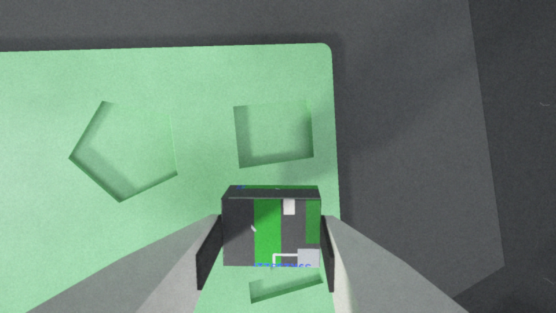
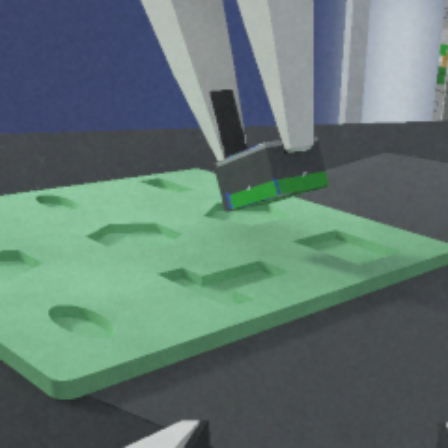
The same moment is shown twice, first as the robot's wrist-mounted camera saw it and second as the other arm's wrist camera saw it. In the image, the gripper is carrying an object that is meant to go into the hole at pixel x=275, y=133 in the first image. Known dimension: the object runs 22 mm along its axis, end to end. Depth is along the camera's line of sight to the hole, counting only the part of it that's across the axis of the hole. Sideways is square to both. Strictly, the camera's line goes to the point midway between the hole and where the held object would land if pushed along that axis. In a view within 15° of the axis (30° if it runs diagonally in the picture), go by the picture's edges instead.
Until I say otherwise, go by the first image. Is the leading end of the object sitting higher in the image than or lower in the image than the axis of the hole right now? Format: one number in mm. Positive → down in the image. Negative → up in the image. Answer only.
35.1
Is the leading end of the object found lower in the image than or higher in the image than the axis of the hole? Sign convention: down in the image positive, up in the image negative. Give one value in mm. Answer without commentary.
35.1
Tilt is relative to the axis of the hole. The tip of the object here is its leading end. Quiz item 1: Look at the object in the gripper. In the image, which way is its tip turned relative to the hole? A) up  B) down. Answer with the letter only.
A
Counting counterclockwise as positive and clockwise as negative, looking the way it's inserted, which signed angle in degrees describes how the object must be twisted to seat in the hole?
4.3°
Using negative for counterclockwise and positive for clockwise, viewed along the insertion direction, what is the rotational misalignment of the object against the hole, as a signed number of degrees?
+4.3°
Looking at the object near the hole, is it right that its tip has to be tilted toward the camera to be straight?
Yes
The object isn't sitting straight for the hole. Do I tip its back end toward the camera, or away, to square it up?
Away
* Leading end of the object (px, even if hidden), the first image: (273, 214)
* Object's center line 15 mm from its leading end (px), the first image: (272, 227)
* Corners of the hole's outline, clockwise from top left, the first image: (232, 106), (310, 99), (313, 157), (239, 168)
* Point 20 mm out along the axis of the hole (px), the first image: (291, 136)
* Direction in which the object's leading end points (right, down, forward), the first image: [0.04, -0.18, 0.98]
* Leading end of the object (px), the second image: (276, 199)
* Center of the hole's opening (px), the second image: (346, 246)
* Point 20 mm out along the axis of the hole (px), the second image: (349, 203)
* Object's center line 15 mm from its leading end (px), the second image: (267, 165)
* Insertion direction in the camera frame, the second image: [-0.06, 0.93, 0.37]
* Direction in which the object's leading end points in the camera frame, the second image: [0.23, 0.97, 0.10]
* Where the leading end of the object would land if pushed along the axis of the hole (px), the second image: (274, 253)
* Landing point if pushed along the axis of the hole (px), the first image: (257, 201)
